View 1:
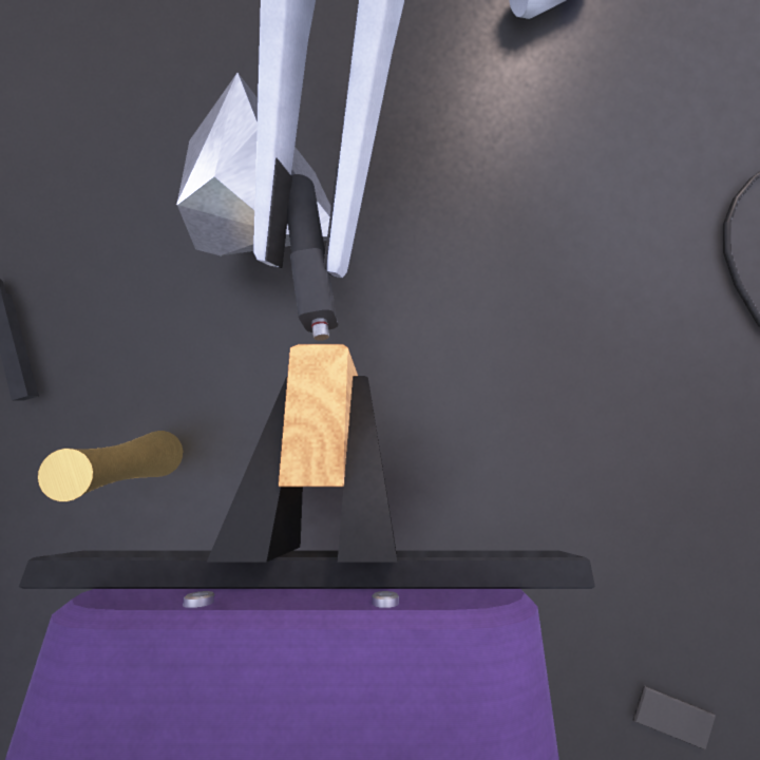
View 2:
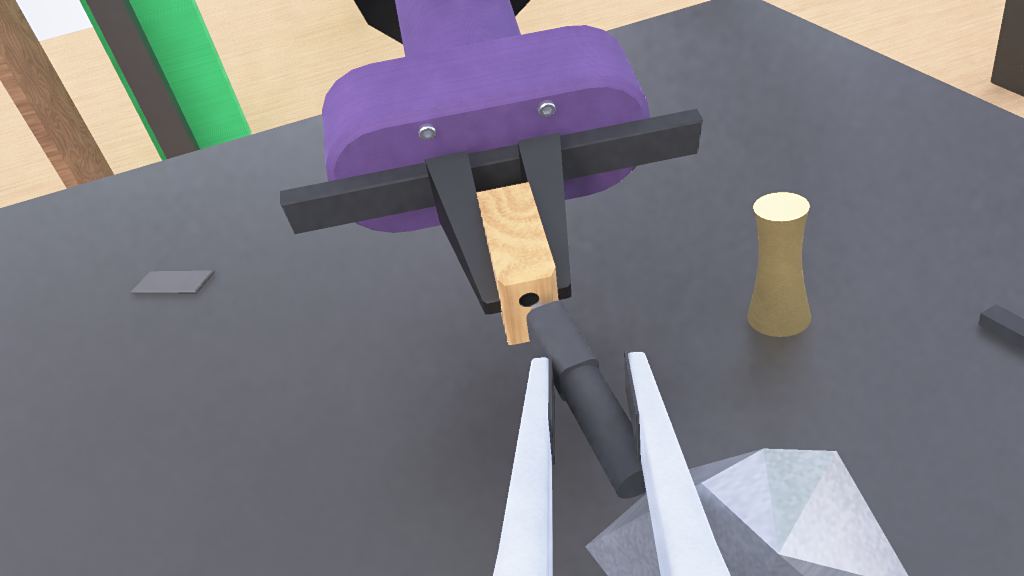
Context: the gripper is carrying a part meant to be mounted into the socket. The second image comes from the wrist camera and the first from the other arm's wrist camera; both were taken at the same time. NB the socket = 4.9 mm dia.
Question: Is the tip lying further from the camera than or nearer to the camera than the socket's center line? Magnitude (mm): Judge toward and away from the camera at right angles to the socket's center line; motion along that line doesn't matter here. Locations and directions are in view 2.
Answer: nearer, 0.9 mm

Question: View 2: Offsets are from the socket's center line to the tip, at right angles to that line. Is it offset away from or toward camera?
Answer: Toward
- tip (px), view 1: (321, 337)
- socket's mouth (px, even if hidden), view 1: (327, 353)
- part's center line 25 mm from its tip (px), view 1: (309, 260)
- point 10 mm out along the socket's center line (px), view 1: (328, 320)
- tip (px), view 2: (538, 308)
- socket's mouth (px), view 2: (529, 299)
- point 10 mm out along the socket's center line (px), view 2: (537, 330)
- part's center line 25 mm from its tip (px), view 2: (582, 384)
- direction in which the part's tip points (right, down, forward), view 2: [-0.36, -0.65, 0.67]
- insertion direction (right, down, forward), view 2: [-0.18, -0.71, 0.68]
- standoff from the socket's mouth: 4.3 mm
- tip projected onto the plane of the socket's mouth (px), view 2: (534, 295)
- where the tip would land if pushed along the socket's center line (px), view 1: (320, 352)

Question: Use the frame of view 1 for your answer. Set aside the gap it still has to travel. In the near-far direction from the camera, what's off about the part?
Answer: It's too near the camera.

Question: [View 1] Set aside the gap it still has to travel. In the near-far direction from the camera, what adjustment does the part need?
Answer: Move it farther from the camera.
